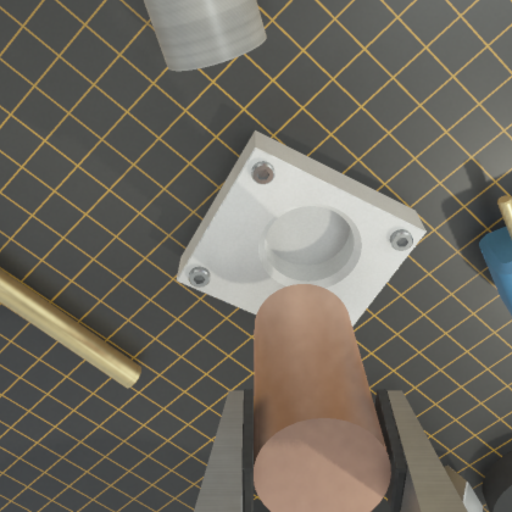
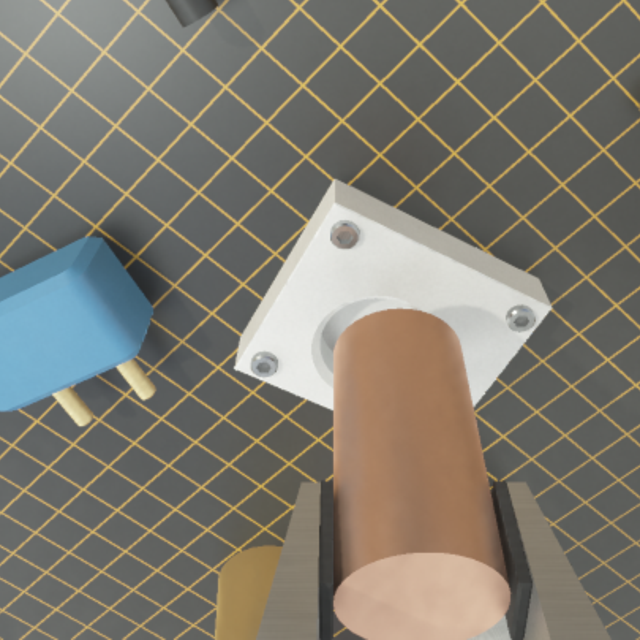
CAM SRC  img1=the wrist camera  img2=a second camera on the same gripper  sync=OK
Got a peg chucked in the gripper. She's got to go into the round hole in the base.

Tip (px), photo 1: (302, 326)
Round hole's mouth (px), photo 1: (310, 248)
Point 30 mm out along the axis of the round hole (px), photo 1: (320, 316)
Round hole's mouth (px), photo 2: (375, 350)
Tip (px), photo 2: (397, 356)
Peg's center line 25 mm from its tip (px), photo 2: (407, 459)
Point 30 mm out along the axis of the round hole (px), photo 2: (383, 444)
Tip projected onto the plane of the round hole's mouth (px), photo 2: (391, 304)
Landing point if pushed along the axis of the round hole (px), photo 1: (297, 284)
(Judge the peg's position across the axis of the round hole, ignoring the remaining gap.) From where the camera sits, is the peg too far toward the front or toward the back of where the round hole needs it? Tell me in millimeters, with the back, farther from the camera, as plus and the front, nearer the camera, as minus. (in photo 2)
-12.8 mm
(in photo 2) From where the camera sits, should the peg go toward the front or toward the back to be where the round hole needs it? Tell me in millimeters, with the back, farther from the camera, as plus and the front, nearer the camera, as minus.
+12.8 mm
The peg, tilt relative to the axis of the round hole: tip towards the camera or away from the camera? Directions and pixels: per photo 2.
Towards
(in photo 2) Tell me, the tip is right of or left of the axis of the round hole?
Right
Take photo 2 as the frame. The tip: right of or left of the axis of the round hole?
Right
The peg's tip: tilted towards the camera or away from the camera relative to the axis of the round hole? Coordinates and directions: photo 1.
Away
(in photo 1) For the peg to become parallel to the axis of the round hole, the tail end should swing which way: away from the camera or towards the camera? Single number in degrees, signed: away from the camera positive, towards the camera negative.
8
